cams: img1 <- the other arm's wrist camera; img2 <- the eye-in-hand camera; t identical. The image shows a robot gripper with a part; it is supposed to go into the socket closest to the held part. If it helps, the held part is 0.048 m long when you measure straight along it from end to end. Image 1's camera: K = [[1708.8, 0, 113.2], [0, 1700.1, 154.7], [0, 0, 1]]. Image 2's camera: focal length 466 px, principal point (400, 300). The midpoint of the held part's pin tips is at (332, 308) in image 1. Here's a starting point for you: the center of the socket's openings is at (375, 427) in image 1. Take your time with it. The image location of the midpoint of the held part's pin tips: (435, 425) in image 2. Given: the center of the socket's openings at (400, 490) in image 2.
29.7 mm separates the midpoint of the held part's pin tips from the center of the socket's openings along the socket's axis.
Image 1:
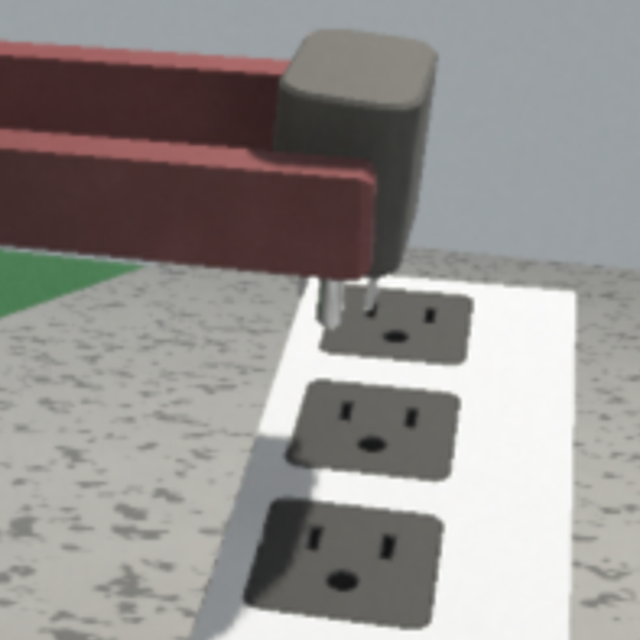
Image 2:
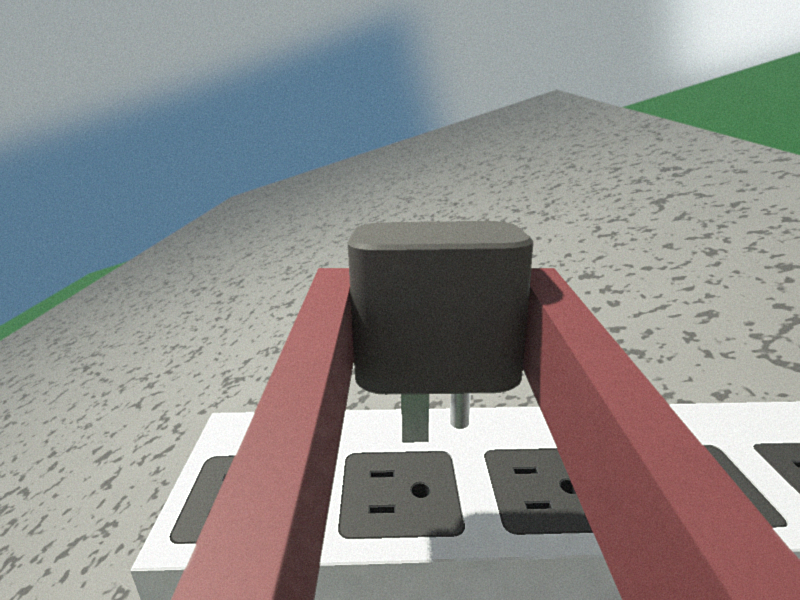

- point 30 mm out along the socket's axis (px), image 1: (380, 289)
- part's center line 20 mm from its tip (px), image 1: (344, 209)
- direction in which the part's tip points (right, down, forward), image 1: [-0.05, 0.92, 0.39]
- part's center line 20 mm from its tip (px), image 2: (436, 351)
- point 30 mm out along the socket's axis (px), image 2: (400, 404)
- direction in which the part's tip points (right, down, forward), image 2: [0.02, 0.94, 0.34]
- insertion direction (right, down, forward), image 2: [0.00, 0.91, 0.42]
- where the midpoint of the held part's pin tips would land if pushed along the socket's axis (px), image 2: (431, 512)
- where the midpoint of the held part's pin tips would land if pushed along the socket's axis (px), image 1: (329, 446)
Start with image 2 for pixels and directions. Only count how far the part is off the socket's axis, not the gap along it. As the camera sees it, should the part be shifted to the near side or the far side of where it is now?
the far side
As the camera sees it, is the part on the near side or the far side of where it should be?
the near side
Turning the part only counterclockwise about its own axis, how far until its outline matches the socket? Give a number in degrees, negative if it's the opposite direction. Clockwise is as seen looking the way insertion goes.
+2
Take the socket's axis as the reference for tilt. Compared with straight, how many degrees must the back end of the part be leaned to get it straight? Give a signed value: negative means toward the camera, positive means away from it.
-5°
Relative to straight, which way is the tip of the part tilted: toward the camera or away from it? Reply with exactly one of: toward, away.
toward
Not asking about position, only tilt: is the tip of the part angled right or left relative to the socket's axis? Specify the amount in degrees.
1 degree right
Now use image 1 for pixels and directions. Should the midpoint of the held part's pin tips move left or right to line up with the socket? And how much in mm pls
9 mm right
